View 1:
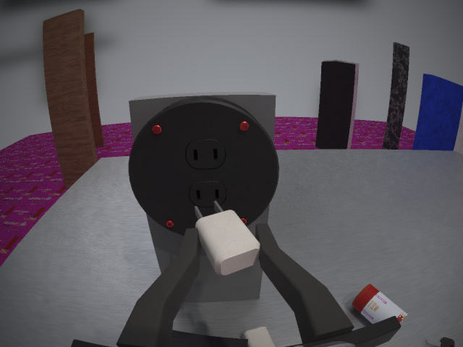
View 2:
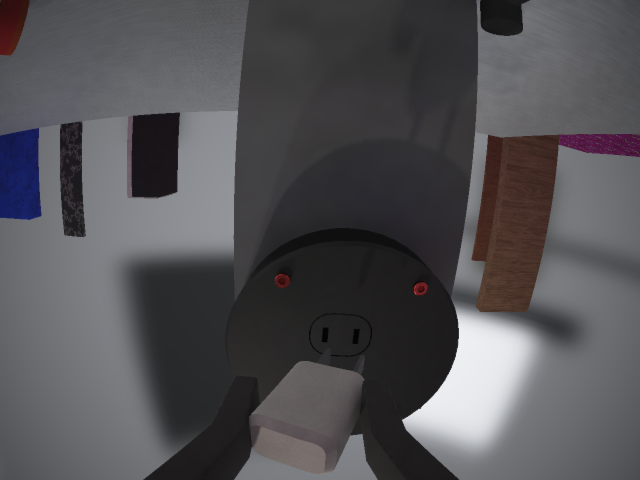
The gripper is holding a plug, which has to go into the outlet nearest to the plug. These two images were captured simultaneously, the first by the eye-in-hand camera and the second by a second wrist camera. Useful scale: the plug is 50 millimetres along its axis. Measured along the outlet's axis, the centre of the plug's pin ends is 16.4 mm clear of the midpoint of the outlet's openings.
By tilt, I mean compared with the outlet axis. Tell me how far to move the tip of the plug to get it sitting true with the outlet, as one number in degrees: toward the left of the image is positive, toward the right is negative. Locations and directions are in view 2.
19°
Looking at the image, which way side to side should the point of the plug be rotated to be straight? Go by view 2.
Left
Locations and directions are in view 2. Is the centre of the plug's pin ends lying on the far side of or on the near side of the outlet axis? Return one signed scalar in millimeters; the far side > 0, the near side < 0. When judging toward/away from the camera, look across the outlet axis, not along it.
0
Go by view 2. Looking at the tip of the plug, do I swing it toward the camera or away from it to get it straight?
Toward
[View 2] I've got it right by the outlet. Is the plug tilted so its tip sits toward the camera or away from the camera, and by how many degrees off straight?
Tip away from the camera, 7°
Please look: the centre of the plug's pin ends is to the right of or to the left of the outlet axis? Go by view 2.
Right
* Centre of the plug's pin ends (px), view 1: (205, 207)
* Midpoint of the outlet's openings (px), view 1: (207, 194)
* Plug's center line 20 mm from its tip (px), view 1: (217, 226)
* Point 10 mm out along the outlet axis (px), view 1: (207, 202)
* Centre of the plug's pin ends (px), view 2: (345, 358)
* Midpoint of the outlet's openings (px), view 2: (340, 335)
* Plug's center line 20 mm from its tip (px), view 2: (327, 388)
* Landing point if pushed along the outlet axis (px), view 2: (343, 335)
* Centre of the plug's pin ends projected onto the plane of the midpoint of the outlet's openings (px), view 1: (206, 194)
